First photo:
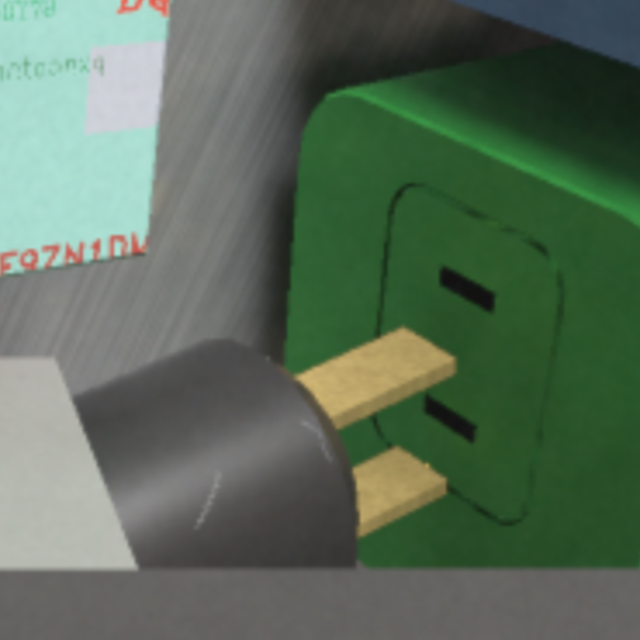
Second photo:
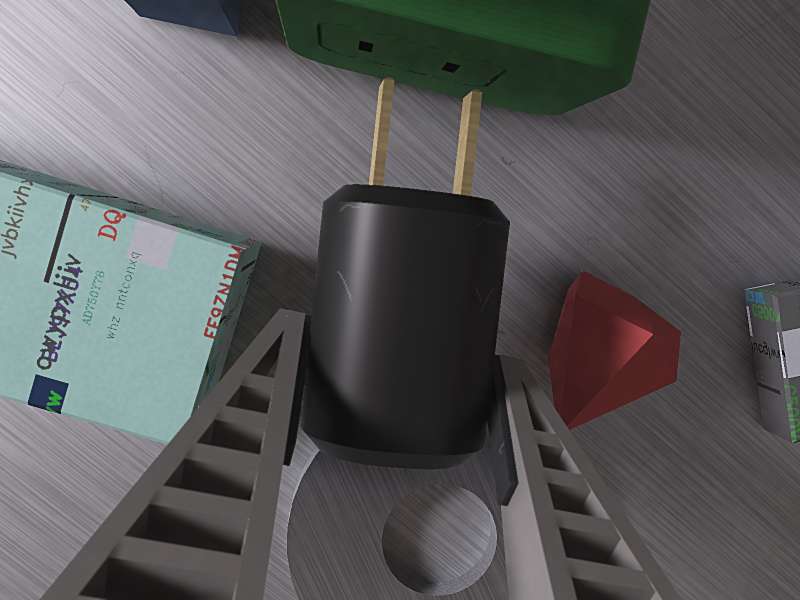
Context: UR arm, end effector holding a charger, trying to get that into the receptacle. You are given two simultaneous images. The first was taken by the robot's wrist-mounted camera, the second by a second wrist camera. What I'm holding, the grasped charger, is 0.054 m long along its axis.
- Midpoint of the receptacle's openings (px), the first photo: [457, 355]
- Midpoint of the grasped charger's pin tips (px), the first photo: [428, 410]
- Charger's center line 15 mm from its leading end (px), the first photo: [291, 476]
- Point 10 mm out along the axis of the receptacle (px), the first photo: [366, 383]
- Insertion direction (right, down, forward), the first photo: [0.88, -0.27, 0.39]
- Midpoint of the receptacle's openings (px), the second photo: [408, 57]
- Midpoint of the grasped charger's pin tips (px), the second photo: [430, 87]
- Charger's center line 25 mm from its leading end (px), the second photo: [411, 258]
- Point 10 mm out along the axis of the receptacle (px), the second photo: [393, 125]
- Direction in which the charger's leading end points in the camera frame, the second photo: [0.11, -0.99, -0.06]
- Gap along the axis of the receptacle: 3.6 mm
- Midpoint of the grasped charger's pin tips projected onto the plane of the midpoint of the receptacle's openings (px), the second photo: [435, 62]
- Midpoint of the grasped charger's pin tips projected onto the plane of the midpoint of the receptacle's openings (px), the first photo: [460, 399]

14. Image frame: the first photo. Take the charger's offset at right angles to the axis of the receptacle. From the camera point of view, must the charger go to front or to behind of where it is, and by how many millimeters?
To front, 1.6 mm

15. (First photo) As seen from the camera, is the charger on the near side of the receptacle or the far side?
far

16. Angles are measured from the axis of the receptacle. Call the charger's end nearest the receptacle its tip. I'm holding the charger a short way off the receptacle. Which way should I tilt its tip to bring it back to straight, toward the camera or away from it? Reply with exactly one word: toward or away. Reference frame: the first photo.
away

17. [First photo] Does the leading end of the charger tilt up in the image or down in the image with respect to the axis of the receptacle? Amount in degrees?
6 deg up

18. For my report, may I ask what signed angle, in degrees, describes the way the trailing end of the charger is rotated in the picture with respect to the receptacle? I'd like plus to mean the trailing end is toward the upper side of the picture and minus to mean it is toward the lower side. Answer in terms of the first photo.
-6°

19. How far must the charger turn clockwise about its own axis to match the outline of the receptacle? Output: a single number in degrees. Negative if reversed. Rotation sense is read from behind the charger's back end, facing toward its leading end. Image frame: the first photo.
-2

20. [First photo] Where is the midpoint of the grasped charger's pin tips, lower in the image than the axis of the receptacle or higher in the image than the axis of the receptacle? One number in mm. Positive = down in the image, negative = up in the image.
3.8

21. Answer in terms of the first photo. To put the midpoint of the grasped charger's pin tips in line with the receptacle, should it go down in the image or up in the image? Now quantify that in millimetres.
3.8 mm up

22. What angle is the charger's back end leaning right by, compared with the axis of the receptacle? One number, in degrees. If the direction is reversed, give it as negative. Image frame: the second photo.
7

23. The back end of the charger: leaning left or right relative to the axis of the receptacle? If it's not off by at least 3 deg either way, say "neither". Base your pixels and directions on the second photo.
Right

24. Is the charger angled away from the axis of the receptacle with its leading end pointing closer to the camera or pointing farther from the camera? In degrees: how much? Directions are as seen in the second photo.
2 deg farther

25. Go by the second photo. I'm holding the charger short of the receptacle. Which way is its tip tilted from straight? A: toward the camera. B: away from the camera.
B

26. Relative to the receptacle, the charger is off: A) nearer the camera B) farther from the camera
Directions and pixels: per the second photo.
A
